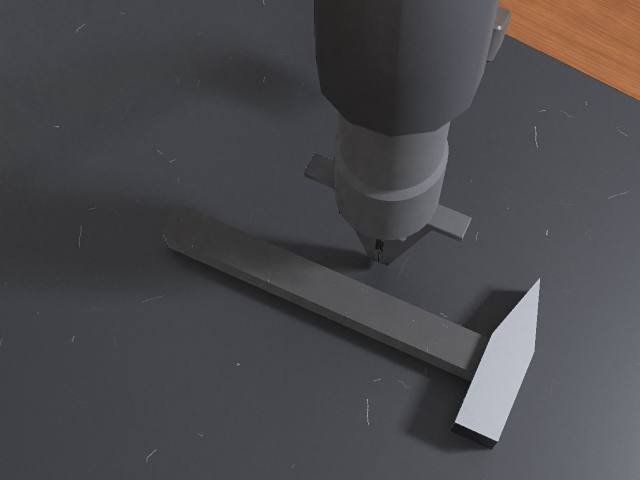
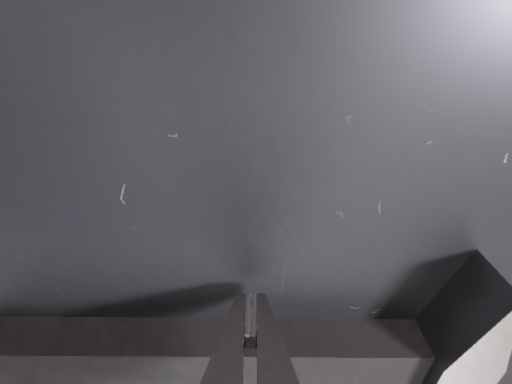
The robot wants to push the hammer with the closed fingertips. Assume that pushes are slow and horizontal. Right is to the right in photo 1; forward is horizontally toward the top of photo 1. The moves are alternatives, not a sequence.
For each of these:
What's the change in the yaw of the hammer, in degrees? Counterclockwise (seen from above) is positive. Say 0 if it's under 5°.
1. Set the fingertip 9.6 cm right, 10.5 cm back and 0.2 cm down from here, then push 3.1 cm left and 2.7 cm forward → 0
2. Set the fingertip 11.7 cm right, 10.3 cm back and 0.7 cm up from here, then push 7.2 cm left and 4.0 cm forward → 0
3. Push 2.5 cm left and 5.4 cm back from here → 24
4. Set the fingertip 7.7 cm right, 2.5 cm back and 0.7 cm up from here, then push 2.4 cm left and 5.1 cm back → 0
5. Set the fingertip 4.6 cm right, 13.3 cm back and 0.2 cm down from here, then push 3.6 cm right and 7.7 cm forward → 22
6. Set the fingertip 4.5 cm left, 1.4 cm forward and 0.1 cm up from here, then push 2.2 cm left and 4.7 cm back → 16
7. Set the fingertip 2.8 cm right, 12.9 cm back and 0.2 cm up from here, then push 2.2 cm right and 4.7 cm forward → 0
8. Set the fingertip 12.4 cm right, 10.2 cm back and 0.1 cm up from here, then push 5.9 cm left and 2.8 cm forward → 0
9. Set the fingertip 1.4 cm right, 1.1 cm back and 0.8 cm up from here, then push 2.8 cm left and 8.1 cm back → 48
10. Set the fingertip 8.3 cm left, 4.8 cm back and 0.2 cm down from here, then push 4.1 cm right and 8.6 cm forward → -27
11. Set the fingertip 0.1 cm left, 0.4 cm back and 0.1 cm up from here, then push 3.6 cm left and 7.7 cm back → 40
